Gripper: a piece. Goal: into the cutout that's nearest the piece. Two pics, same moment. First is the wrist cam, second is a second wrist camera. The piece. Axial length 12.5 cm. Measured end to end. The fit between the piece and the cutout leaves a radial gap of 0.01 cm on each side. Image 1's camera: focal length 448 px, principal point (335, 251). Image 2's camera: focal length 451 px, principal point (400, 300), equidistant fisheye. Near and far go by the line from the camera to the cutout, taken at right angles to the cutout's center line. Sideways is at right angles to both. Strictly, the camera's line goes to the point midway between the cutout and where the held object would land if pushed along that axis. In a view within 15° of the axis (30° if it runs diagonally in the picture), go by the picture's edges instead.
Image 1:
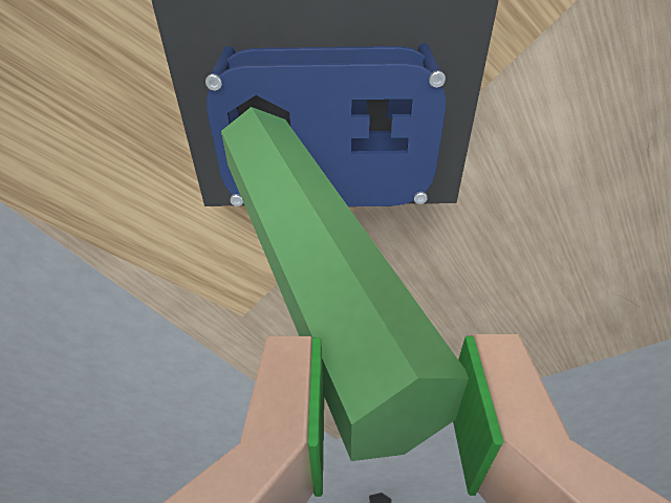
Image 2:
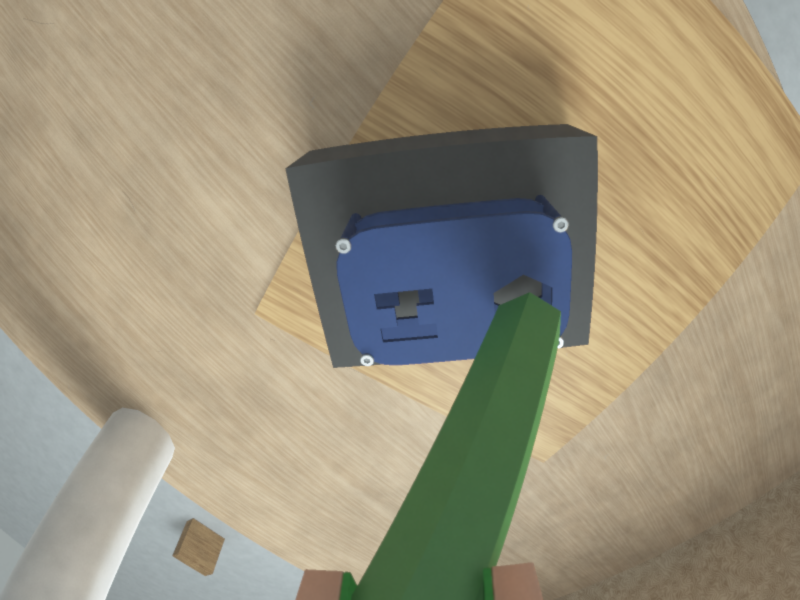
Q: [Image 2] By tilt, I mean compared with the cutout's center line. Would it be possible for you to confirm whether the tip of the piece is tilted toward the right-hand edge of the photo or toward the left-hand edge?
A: It is tilted toward the right-hand edge.

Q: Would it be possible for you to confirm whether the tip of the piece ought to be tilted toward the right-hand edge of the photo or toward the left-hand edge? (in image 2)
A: It ought to be tilted toward the left-hand edge.
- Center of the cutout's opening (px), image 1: (260, 129)
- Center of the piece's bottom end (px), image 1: (256, 142)
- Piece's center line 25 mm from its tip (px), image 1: (273, 173)
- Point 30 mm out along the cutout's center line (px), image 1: (250, 167)
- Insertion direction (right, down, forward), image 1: [0.00, -0.67, 0.74]
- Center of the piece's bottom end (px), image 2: (529, 323)
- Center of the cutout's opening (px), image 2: (523, 305)
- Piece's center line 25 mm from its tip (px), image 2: (516, 361)
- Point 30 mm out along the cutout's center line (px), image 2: (538, 345)
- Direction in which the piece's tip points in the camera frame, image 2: [0.40, -0.50, 0.77]
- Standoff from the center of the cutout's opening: 13 mm
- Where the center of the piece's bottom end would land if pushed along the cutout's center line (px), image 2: (523, 307)
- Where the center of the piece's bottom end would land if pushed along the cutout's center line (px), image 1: (260, 127)

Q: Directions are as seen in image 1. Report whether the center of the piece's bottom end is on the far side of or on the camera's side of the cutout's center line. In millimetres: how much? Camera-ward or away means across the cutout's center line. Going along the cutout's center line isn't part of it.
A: Camera's side, 1 mm

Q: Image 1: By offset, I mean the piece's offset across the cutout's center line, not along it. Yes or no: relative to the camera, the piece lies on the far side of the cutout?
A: No

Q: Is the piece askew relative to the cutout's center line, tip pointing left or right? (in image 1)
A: Left

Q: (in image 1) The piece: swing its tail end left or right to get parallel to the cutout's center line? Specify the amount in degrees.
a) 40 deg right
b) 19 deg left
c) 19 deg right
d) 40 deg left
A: b
